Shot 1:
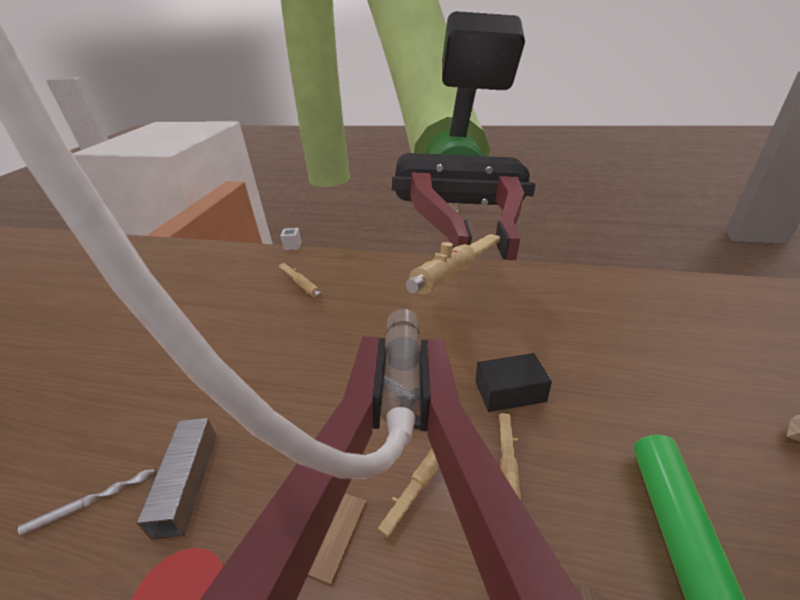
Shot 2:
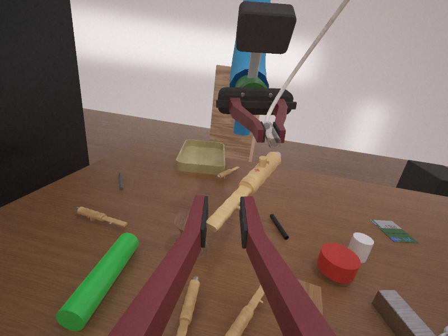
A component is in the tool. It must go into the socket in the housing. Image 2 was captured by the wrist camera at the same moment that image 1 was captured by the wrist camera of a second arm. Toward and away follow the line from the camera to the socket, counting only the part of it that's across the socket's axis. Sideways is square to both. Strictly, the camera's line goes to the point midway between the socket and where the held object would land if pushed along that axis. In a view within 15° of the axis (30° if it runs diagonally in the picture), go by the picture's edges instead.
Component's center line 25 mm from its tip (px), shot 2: (261, 172)
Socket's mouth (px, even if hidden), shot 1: (403, 321)
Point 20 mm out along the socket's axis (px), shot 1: (404, 290)
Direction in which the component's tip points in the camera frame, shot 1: [-0.56, 0.34, -0.76]

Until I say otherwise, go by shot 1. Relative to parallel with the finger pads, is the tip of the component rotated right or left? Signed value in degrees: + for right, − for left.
-33
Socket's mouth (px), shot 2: (274, 143)

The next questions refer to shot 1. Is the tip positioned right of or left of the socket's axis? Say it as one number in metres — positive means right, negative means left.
0.0028
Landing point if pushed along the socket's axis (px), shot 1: (412, 320)
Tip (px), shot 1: (411, 286)
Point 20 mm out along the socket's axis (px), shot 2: (280, 154)
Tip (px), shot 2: (277, 154)
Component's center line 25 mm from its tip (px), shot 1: (444, 267)

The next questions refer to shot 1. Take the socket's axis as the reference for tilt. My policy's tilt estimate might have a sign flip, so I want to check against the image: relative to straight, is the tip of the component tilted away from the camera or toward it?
The tip is tilted toward the camera.

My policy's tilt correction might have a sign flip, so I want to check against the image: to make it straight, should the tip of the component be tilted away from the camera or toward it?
The tip should be tilted away from the camera.

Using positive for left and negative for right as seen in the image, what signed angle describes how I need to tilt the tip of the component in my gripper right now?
-33°
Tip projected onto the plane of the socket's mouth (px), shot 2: (271, 142)

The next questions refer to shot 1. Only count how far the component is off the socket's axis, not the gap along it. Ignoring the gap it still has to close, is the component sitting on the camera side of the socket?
Yes

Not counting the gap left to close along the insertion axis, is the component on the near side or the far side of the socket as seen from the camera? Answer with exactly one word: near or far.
near

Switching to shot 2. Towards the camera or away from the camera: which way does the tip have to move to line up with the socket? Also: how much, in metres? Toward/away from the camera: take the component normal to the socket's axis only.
0.0020 m away
